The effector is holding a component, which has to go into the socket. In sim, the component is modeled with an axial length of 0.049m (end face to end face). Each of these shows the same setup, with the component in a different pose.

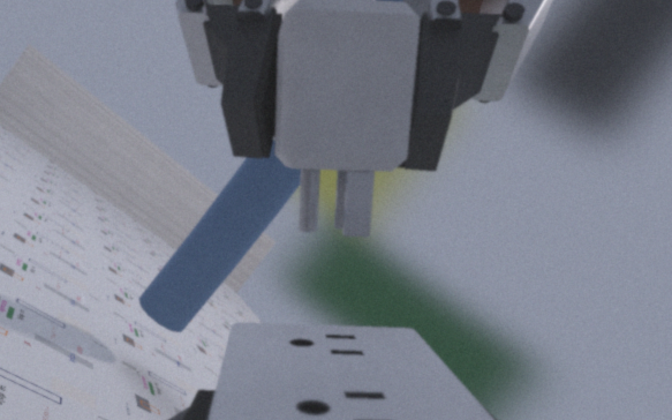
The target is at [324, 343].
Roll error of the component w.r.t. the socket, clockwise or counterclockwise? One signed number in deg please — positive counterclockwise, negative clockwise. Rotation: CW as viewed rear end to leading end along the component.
2.9

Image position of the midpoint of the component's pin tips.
[330, 232]

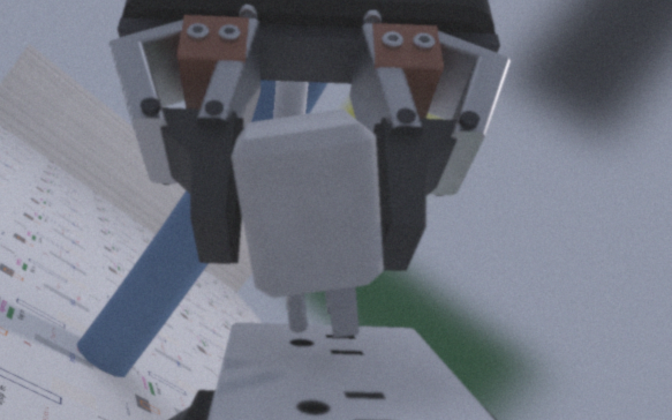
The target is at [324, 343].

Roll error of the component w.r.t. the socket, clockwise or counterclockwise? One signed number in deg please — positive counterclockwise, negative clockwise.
-0.2

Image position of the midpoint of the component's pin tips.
[322, 325]

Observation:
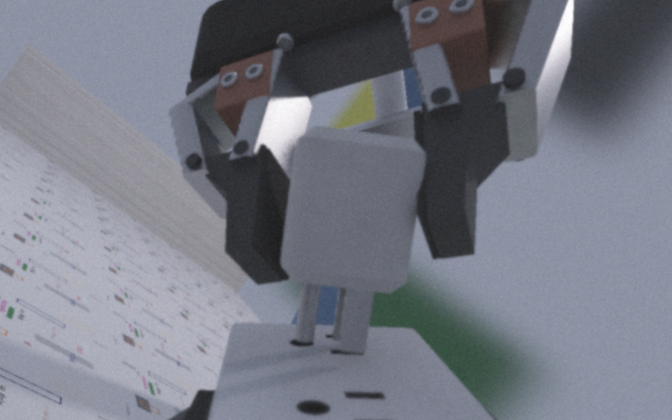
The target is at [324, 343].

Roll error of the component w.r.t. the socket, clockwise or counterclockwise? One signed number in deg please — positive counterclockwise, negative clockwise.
-0.8

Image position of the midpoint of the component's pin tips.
[327, 343]

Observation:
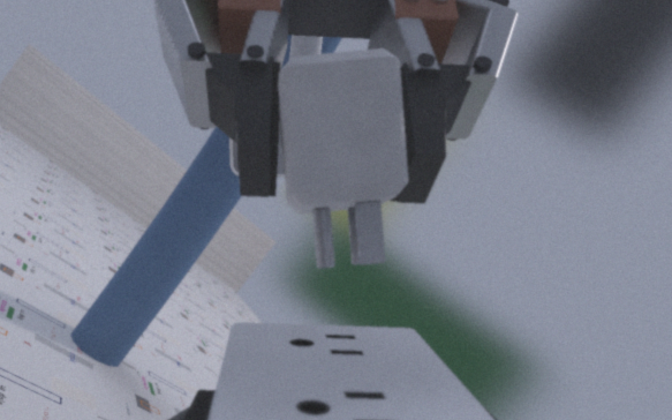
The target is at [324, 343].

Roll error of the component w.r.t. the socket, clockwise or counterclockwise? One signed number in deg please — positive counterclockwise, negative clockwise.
0.0

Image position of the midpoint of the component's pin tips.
[348, 265]

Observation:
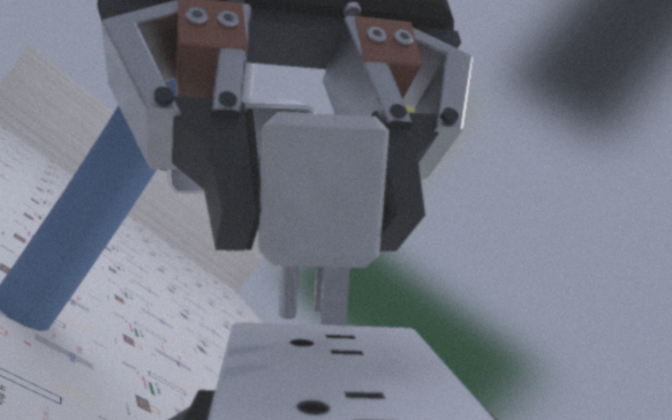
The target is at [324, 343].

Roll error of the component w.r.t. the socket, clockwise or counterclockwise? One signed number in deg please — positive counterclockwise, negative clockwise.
2.5

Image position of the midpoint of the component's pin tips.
[309, 317]

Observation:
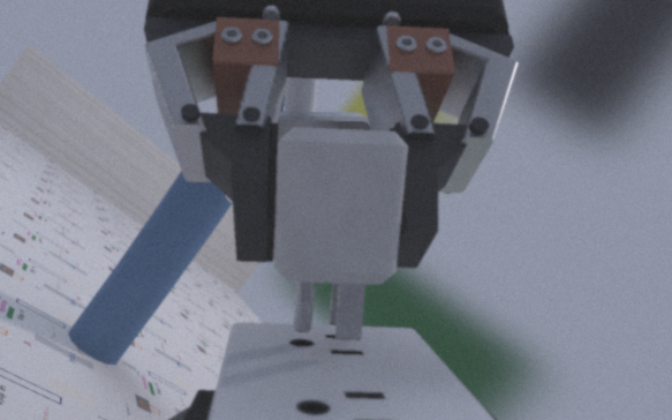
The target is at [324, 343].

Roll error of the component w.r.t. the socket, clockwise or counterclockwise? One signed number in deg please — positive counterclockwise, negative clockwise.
0.0

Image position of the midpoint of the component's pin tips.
[324, 331]

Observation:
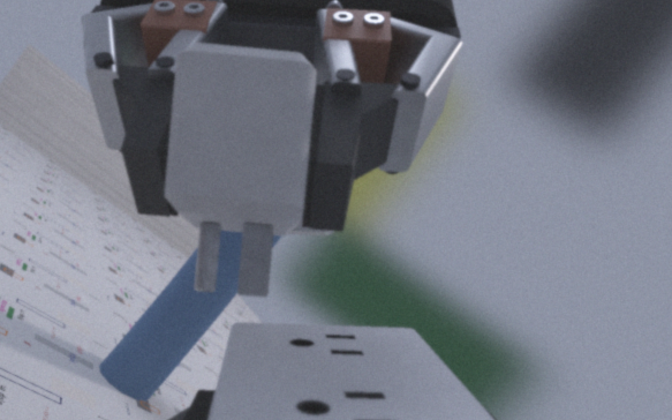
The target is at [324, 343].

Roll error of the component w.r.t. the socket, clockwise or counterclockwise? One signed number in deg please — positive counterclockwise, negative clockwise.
-1.5

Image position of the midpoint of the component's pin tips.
[230, 294]

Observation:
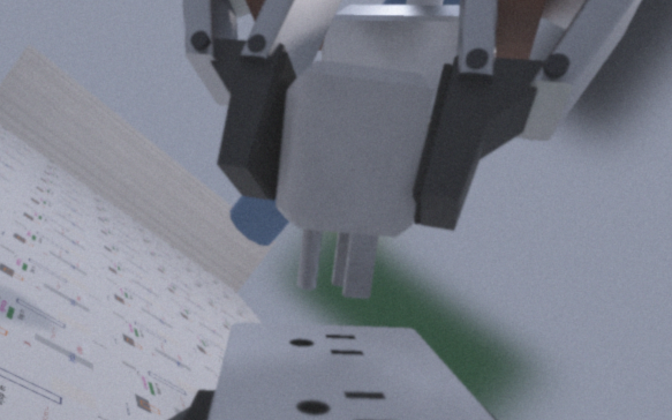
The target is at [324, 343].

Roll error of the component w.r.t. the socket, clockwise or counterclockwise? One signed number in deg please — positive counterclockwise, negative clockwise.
5.1

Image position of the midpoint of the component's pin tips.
[329, 289]
